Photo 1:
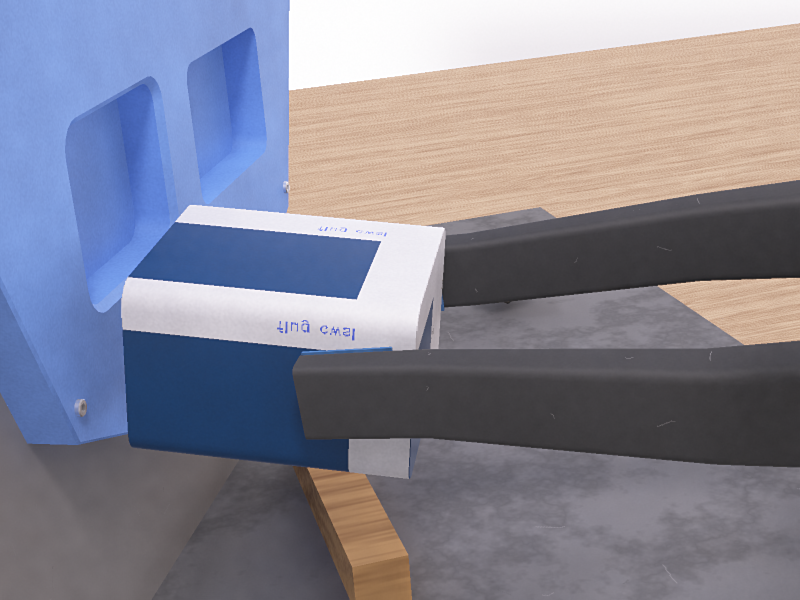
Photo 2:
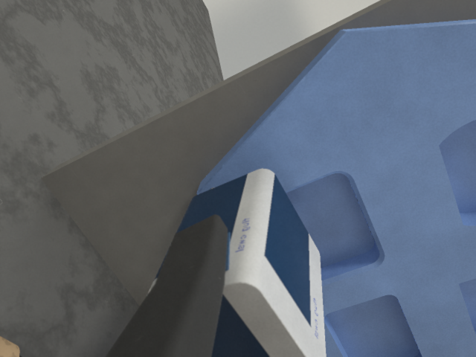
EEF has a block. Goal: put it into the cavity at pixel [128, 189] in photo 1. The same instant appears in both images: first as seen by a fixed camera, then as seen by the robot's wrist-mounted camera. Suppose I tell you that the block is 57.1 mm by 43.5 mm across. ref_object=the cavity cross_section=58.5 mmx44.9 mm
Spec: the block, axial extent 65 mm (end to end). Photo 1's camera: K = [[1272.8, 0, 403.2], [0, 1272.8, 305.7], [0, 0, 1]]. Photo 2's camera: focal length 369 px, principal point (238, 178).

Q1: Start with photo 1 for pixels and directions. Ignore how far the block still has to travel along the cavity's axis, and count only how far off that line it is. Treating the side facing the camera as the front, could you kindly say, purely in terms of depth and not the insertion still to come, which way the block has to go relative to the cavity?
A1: Toward the back
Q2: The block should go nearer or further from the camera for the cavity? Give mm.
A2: Further, 15.6 mm.
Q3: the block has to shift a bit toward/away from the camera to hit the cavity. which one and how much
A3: away, 15.6 mm
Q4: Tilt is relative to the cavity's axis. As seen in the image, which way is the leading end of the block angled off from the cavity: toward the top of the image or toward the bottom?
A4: top
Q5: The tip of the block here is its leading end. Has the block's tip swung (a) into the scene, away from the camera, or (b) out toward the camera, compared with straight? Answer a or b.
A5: b
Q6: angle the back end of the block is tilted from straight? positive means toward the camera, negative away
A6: -5°
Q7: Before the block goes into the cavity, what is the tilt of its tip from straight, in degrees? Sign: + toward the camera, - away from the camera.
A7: +5°
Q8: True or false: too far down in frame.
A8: True
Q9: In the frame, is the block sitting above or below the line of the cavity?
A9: Below
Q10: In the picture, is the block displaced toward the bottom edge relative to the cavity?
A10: Yes
